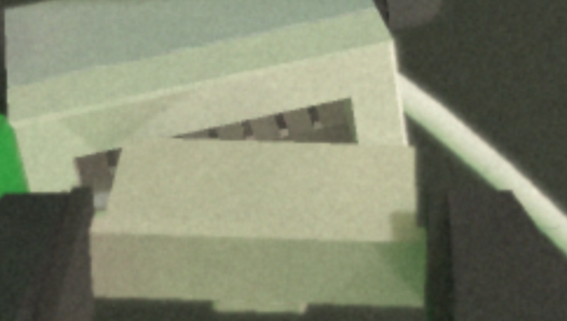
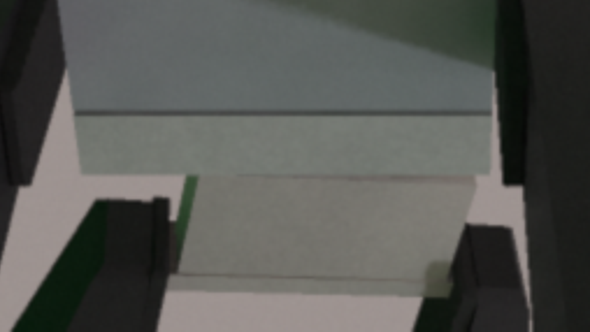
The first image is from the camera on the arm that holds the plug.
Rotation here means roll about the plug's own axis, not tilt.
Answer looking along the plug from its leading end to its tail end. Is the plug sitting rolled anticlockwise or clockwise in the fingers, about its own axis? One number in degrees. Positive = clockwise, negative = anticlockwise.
-2
